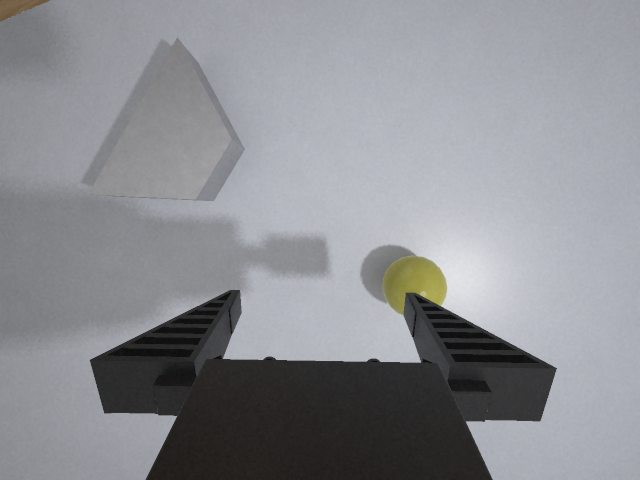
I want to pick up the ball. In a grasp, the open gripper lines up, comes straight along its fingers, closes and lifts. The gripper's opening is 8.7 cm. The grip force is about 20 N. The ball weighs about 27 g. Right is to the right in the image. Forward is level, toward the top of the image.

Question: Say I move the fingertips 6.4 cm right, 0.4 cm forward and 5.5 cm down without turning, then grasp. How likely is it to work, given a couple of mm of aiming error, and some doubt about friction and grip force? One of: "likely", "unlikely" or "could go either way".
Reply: likely

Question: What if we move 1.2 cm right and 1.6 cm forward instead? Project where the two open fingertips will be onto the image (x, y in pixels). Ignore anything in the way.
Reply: [263, 272] and [428, 274]

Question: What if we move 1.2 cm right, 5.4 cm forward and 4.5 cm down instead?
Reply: [274, 202] and [407, 204]
